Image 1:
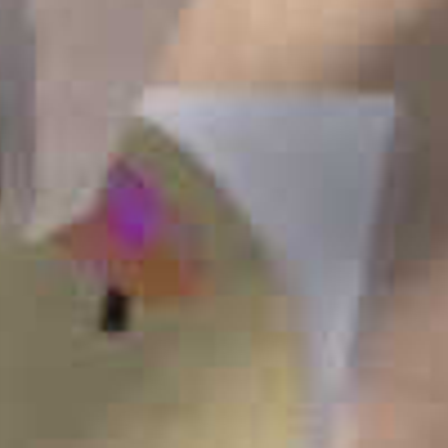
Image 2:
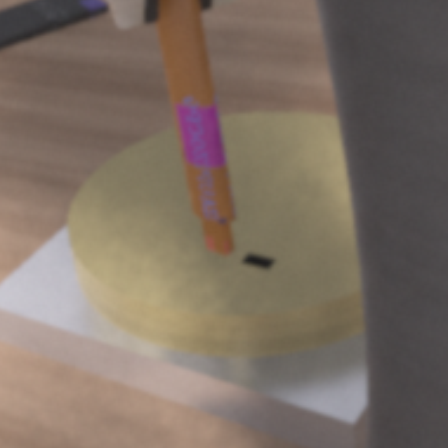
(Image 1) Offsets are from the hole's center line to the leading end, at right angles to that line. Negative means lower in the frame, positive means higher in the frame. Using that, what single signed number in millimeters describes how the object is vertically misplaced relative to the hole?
-2 mm
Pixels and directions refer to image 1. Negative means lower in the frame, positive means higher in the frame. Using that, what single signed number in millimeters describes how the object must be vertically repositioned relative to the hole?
+2 mm
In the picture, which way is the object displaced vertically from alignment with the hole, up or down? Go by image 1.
Down
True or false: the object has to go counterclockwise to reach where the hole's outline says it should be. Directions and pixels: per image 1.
True.
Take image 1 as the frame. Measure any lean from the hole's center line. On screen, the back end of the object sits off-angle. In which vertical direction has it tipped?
Down
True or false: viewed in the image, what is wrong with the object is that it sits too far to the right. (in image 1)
True
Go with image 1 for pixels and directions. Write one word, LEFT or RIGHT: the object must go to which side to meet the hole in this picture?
LEFT
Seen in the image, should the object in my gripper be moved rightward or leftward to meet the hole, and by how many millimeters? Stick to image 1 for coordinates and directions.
Leftward, 9 mm
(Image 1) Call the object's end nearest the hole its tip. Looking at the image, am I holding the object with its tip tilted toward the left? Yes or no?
No
